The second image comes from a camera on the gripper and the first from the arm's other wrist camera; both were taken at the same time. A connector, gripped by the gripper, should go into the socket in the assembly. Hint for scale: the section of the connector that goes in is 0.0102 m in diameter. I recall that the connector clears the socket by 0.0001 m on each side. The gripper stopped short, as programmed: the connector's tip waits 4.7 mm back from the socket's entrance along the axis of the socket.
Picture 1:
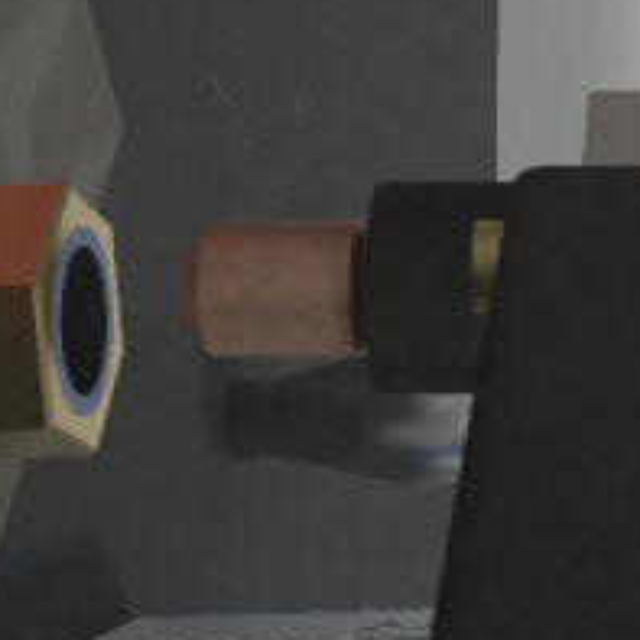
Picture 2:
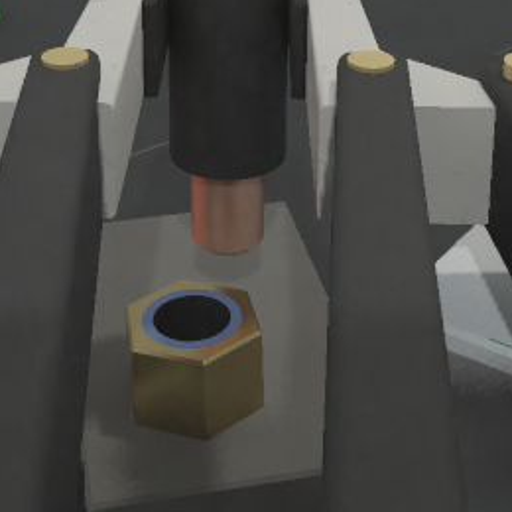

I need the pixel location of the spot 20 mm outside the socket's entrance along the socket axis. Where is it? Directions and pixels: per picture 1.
(371, 312)

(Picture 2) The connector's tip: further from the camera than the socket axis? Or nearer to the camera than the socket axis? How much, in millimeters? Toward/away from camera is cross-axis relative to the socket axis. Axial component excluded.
Further, 10 mm

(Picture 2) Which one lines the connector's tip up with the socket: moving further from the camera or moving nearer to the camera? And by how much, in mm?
Nearer, 10 mm

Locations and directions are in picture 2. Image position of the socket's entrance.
(191, 317)

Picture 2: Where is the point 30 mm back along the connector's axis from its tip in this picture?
(228, 43)

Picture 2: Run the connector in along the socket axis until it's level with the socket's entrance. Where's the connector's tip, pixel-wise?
(228, 272)

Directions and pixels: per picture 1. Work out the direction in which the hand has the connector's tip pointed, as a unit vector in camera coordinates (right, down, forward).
[-1.00, 0.00, 0.00]

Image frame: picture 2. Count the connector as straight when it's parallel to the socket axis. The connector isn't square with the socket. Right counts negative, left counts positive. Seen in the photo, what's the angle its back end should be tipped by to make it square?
2°

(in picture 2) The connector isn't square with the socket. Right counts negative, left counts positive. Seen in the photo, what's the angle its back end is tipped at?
-2°

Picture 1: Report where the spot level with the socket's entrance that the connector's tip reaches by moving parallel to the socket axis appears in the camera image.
(131, 289)

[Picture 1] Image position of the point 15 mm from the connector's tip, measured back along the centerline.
(393, 287)

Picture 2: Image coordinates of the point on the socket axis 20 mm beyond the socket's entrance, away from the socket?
(185, 182)

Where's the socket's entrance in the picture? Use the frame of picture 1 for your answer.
(84, 320)

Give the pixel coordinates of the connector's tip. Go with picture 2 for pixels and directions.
(227, 242)

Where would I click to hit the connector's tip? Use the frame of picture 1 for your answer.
(194, 287)

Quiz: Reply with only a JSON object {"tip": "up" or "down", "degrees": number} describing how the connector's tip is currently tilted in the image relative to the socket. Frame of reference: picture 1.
{"tip": "up", "degrees": 2}

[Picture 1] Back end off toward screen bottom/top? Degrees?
Toward screen bottom, 2°

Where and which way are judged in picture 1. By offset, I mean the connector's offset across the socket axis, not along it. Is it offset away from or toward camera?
Away

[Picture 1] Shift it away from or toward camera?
Toward
